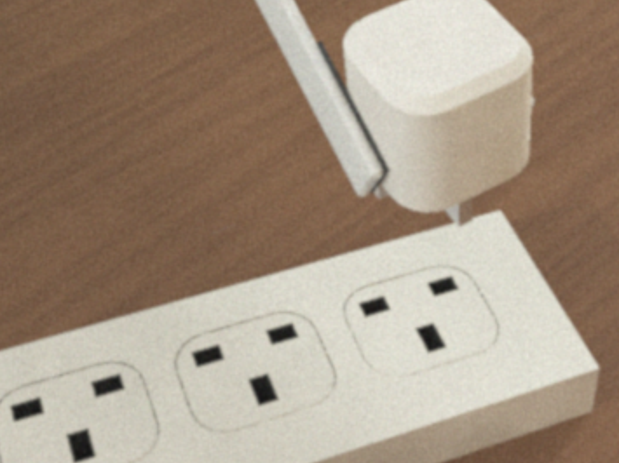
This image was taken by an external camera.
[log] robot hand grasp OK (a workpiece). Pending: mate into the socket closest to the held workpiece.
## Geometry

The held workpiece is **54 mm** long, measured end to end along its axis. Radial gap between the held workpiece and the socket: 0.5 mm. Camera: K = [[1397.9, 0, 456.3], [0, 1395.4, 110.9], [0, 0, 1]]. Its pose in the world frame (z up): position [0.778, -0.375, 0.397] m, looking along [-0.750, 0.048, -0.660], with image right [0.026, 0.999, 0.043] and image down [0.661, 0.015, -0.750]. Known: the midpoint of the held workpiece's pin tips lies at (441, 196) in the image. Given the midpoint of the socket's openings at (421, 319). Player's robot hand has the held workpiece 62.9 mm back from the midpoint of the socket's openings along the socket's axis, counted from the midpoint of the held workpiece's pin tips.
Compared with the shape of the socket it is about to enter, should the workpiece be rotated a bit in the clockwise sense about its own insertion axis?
Yes
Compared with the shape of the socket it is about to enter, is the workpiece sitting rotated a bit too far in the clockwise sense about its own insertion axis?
No
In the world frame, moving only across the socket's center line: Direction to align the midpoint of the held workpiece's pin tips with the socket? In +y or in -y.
-y
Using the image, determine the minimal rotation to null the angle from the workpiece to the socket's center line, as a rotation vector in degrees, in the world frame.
[-3, -3, 0]
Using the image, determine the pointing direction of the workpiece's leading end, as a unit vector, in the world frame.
[-0.06, 0.06, -1.00]
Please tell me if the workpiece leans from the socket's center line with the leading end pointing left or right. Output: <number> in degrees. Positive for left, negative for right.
-3
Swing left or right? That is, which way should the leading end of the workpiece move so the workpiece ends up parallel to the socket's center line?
left
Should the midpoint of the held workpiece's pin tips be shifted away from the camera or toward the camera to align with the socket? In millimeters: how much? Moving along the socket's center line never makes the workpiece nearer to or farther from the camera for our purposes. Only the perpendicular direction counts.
away, 12.0 mm
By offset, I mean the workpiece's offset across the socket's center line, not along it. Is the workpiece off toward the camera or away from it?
toward
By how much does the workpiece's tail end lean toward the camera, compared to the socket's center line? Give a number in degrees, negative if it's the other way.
3
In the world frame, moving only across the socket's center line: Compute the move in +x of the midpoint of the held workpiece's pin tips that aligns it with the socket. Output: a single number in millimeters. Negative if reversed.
-12.2
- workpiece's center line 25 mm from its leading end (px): (439, 128)
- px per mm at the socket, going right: 3.4
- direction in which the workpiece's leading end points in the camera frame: [0.01, 0.71, 0.70]
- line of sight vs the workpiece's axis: 42°
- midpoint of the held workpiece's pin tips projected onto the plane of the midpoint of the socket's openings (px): (433, 351)
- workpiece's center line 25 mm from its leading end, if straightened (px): (445, 124)
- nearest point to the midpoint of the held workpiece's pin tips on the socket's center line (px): (427, 163)
